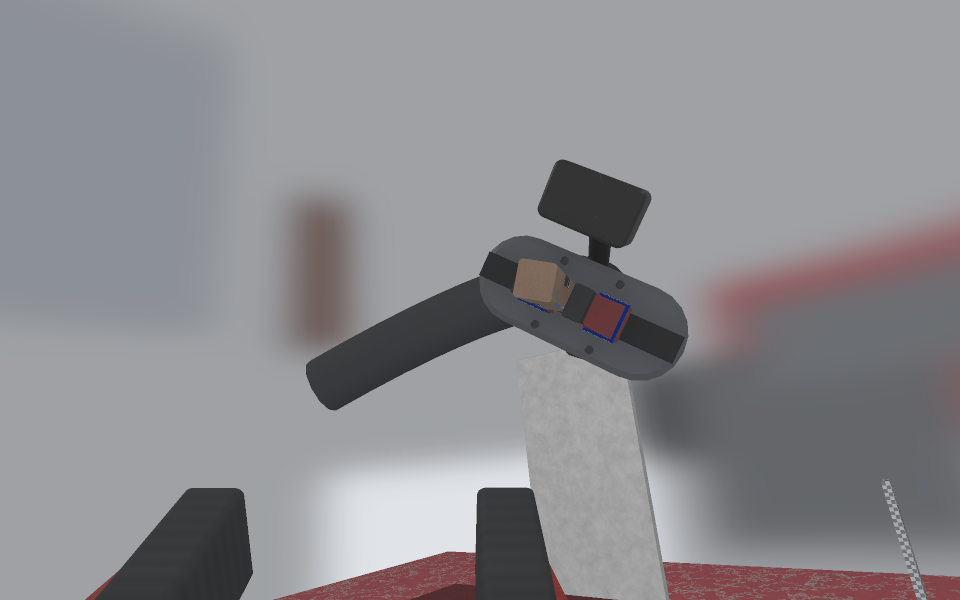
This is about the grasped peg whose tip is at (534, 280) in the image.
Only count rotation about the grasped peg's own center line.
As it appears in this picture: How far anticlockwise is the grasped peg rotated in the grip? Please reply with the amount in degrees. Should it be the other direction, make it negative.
15

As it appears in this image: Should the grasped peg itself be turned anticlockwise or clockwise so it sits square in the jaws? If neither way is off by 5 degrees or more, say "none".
Clockwise

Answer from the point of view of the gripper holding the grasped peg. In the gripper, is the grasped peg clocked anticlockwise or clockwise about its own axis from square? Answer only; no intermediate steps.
Clockwise

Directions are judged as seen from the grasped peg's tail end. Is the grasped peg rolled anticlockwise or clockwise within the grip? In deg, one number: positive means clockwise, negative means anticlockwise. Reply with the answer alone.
15
